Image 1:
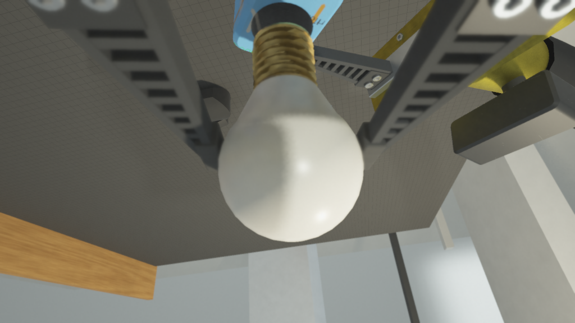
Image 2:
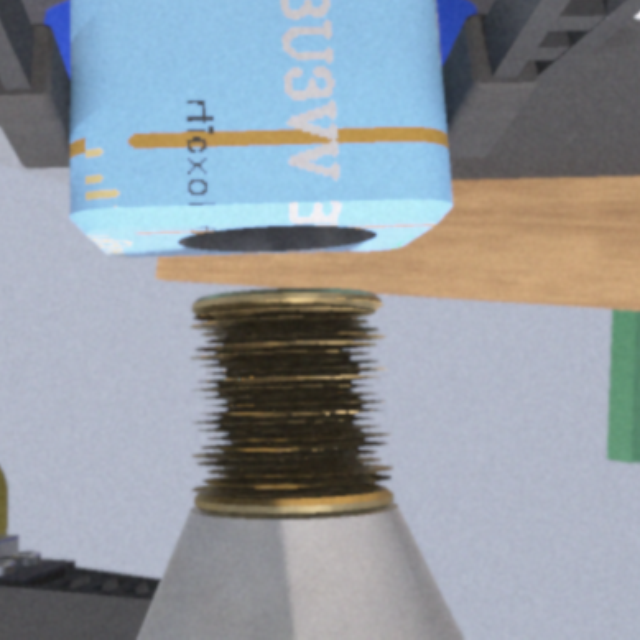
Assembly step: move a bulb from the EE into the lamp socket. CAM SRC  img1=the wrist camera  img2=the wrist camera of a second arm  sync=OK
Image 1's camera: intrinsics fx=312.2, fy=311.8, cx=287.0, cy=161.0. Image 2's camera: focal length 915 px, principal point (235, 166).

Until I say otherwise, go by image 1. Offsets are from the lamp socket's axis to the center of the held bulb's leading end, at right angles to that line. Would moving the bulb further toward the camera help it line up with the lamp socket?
Yes

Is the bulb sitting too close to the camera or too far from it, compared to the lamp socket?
Too far

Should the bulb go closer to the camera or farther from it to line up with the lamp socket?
Closer

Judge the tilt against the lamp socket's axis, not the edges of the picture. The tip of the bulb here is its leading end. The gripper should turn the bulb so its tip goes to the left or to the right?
So the tip goes to the right.

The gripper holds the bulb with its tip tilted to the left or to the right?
The tip is tilted to the left.
